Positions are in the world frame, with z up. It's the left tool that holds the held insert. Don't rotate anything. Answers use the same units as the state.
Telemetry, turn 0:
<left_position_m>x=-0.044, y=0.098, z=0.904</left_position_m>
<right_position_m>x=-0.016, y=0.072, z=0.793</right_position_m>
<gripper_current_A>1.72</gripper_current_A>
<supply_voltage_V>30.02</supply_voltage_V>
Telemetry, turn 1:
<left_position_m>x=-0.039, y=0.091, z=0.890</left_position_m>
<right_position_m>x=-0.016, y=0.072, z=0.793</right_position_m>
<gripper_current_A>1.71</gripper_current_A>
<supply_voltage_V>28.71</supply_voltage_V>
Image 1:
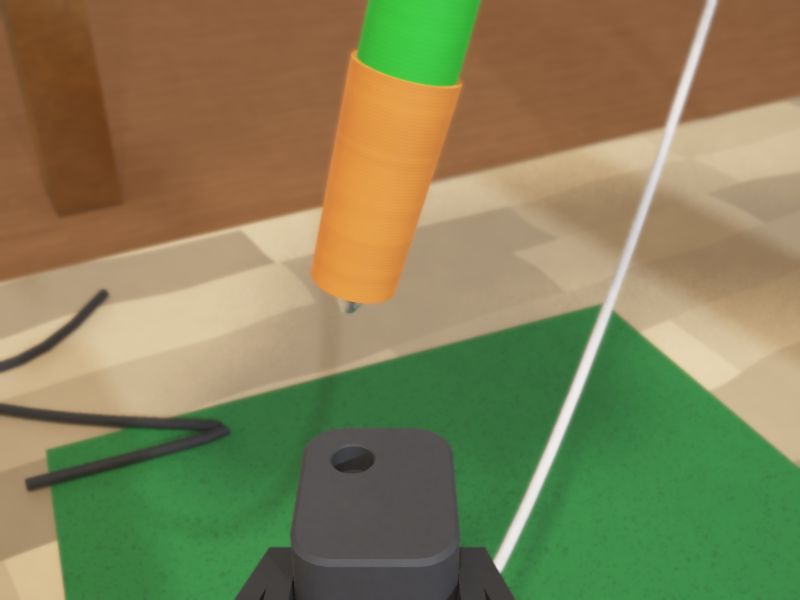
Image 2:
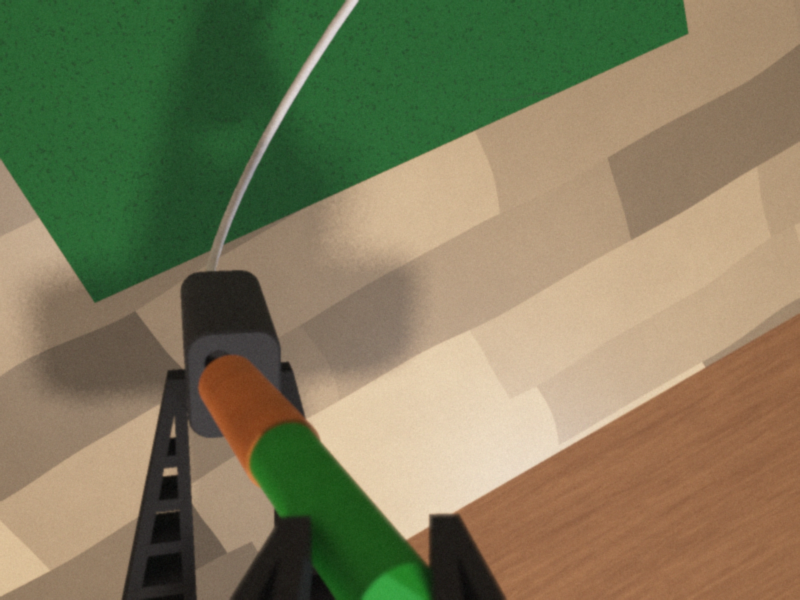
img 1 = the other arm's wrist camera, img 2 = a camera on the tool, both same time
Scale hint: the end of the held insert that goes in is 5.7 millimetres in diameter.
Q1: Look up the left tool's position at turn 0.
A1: x=-0.044, y=0.098, z=0.904

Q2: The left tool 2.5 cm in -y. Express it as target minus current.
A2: x=0.000, y=-0.025, z=0.000
